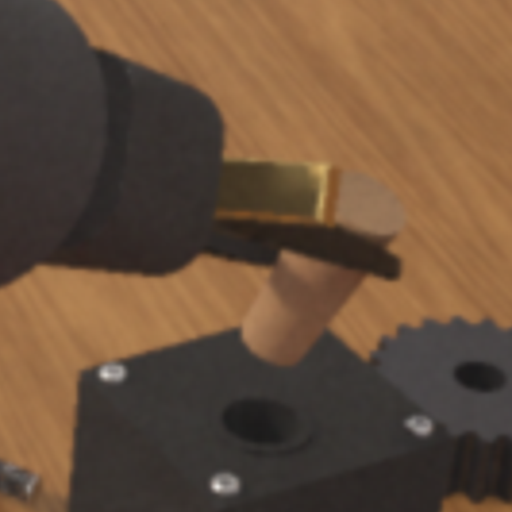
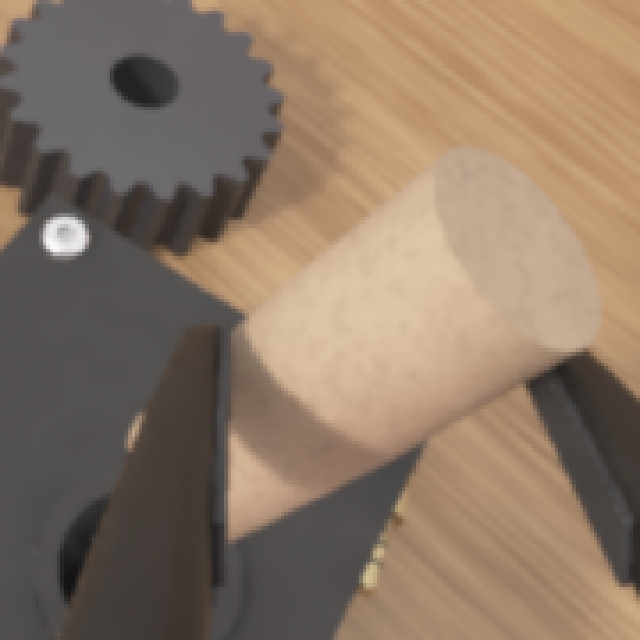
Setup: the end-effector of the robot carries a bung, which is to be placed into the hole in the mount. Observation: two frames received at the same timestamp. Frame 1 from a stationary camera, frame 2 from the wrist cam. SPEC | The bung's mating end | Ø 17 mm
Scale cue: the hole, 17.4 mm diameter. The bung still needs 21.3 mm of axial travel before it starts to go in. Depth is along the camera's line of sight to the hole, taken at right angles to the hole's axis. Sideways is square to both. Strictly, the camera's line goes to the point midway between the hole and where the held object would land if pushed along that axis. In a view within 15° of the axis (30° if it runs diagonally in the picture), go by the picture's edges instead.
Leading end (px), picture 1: (272, 340)
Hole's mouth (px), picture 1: (261, 421)
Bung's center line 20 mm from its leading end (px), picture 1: (314, 277)
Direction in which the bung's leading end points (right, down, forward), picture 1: [-0.33, 0.69, 0.64]
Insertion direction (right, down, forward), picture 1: [-0.02, 0.86, 0.52]
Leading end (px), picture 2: (190, 473)
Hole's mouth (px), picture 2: (140, 569)
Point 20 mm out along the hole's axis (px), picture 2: (187, 480)
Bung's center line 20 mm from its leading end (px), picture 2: (327, 378)
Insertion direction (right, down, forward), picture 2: [-0.28, 0.69, 0.67]
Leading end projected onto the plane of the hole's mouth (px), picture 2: (139, 568)
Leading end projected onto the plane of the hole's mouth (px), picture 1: (261, 420)
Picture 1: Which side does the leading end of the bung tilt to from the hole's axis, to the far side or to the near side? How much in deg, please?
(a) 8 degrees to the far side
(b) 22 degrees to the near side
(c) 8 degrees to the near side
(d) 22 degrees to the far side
a
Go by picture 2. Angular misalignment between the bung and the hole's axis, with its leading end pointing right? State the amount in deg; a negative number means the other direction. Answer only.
-19
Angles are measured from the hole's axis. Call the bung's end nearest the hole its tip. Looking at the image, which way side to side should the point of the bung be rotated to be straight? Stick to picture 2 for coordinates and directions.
Right
